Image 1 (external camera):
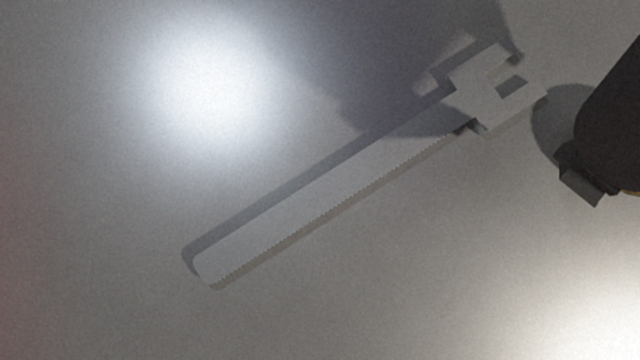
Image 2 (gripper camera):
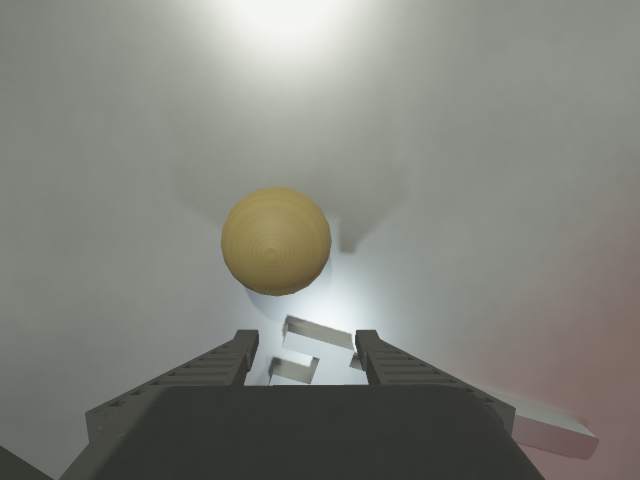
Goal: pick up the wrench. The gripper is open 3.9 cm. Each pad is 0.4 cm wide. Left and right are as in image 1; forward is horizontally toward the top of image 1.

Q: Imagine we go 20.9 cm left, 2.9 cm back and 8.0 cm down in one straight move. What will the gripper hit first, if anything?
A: The wrench
